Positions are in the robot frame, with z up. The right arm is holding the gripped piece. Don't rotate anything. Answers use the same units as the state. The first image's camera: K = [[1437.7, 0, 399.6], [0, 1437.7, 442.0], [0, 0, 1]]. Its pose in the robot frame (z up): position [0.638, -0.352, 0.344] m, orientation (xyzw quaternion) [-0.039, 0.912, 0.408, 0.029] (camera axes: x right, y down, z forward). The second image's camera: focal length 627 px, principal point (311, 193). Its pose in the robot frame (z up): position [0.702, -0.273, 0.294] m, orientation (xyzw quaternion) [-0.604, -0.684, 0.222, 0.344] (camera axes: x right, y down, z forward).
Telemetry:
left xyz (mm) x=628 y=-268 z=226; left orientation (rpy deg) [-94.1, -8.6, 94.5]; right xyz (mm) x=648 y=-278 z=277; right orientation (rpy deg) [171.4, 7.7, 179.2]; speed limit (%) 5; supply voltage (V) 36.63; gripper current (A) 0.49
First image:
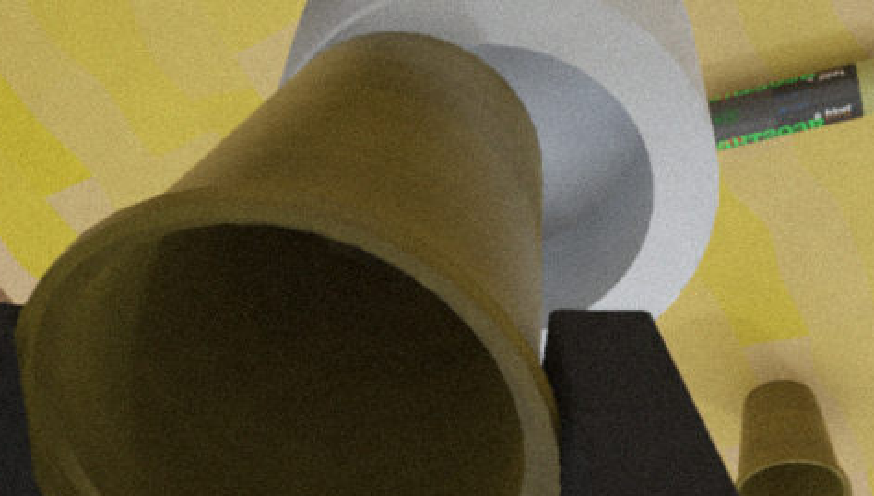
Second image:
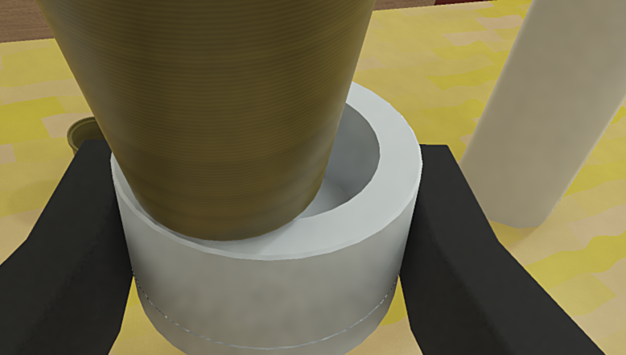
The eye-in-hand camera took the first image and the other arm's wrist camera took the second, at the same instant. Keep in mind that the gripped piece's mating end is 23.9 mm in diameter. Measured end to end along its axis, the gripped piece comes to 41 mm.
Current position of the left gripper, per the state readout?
x=628 y=-268 z=226

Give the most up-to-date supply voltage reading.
36.63 V

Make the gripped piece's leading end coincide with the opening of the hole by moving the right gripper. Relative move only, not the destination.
x=-7 y=5 z=-2
